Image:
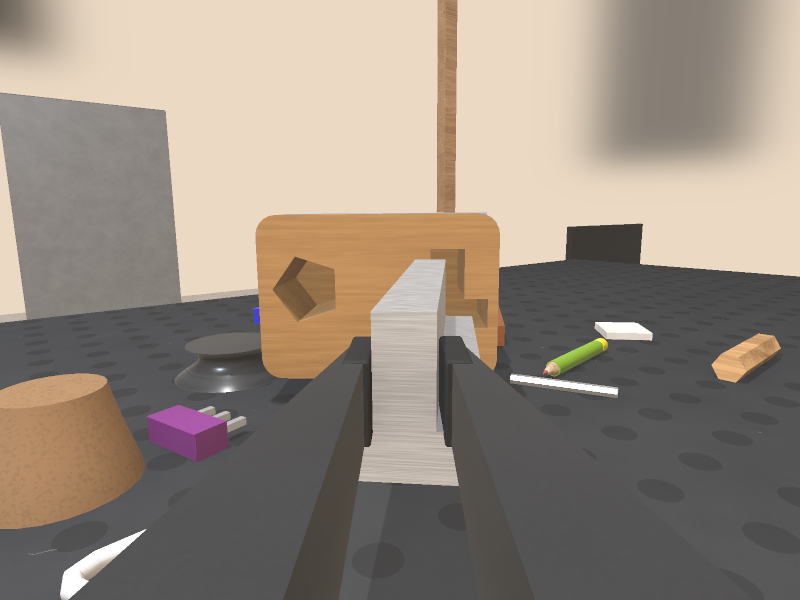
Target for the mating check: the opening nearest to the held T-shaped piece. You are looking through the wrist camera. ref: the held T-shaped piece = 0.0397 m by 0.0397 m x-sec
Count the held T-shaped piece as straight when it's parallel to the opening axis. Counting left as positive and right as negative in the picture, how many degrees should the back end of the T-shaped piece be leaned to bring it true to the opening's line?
-4°

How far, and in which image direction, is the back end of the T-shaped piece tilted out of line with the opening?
4° to the left

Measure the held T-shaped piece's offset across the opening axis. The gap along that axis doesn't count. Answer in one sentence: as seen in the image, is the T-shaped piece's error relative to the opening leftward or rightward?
Its error is leftward.
